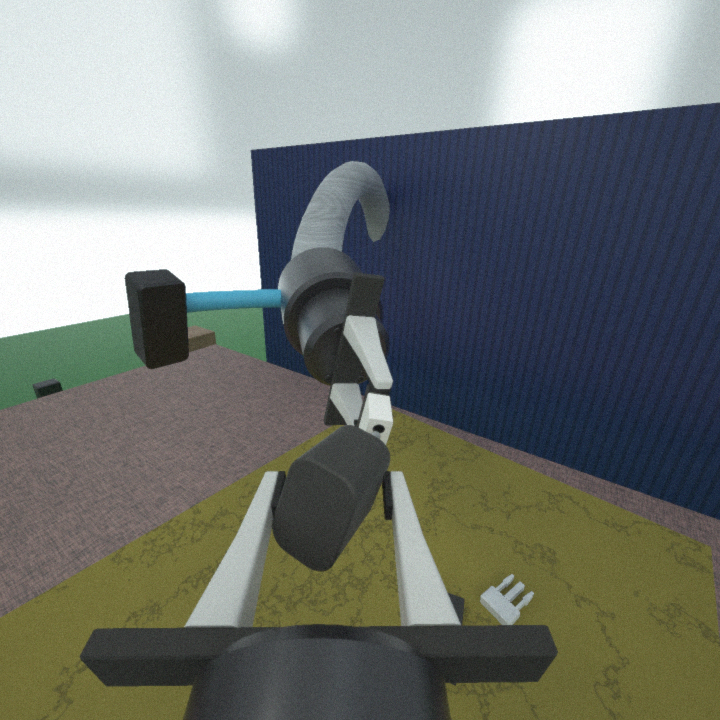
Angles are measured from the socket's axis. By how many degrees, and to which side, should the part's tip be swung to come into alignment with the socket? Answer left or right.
23 degrees, left
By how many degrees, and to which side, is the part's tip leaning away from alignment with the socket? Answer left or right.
23 degrees, right
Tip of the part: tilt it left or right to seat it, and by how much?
Left by 23°
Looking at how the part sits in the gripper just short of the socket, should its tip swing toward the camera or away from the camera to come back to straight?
Its tip should swing 23° toward the camera.
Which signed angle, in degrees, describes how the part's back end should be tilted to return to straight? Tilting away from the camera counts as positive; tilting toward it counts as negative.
+23°
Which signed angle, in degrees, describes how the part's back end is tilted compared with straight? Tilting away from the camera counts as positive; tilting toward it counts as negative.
-23°
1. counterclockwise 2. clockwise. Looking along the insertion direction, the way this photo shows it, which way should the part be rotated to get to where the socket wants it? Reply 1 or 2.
1
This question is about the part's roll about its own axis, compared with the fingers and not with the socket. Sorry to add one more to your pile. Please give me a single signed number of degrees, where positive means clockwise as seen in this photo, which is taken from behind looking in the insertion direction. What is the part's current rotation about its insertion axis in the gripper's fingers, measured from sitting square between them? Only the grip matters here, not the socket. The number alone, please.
20
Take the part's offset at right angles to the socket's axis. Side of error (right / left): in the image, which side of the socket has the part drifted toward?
Left
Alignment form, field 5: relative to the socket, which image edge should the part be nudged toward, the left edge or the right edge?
Right edge
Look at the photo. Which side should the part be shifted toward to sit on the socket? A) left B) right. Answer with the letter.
B
